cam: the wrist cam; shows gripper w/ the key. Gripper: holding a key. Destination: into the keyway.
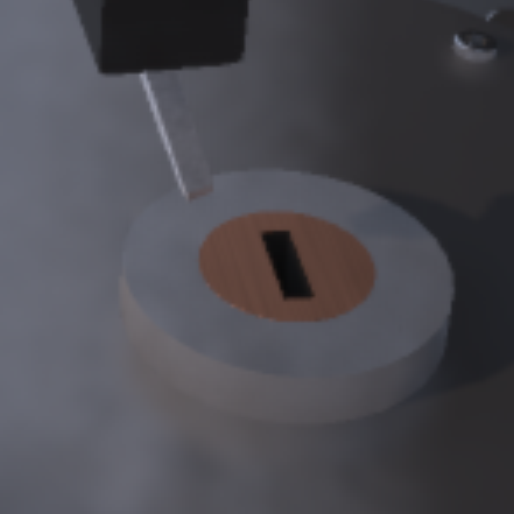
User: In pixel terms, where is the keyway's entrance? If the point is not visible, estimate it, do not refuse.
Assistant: (286, 264)

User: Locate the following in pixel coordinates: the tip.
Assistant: (195, 188)

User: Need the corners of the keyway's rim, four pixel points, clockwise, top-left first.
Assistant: (259, 232), (289, 230), (315, 298), (284, 300)

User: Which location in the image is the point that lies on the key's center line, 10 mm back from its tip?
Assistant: (162, 88)

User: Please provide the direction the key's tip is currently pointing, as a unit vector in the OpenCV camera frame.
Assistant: [0.29, 0.84, 0.46]

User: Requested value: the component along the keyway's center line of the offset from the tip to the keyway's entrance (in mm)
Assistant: 8.3 mm

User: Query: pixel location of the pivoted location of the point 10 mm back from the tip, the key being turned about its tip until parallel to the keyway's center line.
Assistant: (202, 81)

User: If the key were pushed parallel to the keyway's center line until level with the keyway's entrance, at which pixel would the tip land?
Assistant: (190, 271)

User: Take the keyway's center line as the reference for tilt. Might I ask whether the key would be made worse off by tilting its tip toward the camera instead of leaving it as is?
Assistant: No

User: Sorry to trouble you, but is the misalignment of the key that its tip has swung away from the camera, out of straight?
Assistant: Yes

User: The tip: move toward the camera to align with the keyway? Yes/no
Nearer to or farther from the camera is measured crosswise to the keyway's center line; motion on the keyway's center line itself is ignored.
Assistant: No

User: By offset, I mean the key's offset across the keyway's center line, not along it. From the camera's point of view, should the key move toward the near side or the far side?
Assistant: Toward the far side.

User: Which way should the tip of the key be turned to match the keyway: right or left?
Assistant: Left

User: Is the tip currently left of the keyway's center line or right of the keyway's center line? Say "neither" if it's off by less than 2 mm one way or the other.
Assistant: Left

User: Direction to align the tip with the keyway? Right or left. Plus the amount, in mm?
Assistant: Right, 7.8 mm

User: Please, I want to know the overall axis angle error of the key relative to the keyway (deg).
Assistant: 18 deg
